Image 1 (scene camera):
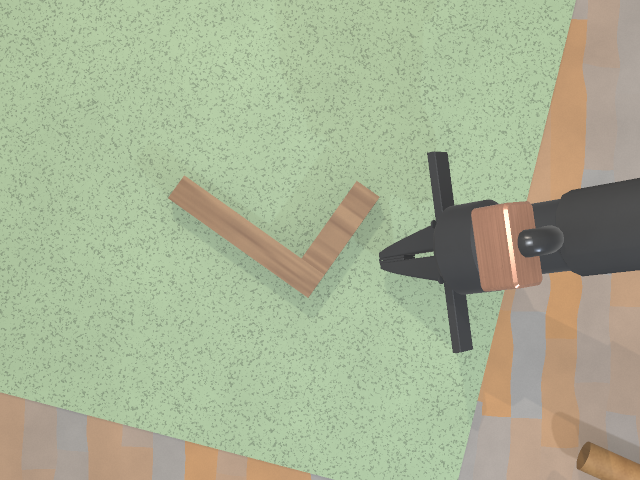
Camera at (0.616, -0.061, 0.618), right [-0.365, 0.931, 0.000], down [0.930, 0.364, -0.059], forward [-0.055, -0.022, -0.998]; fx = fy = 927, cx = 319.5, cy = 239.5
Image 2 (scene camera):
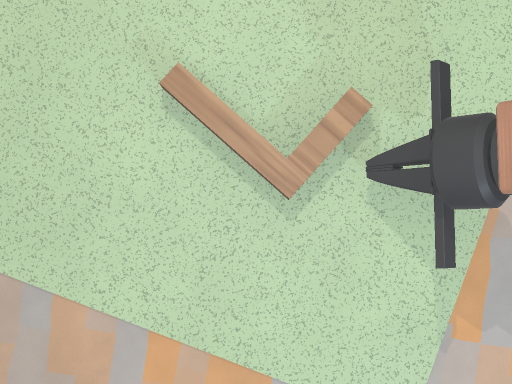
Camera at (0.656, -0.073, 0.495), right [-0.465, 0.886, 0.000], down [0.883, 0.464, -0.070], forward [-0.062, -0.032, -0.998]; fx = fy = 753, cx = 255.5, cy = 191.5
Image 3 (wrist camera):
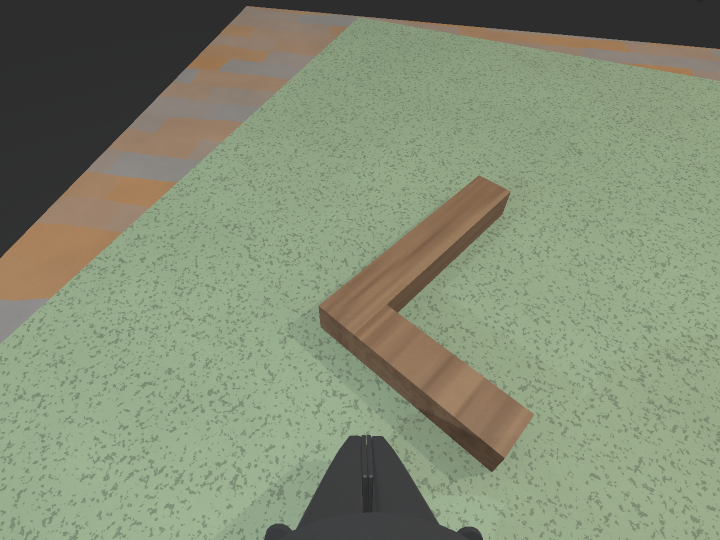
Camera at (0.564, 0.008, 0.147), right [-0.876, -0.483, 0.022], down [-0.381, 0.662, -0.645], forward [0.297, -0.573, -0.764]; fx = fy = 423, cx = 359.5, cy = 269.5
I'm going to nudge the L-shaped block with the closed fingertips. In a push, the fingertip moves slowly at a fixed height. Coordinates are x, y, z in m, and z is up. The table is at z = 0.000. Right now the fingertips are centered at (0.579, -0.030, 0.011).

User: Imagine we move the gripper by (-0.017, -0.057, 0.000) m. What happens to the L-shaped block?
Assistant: It slides, and turns counterclockwise by about 20° (seen from above).

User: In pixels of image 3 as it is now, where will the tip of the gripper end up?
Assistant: (477, 338)
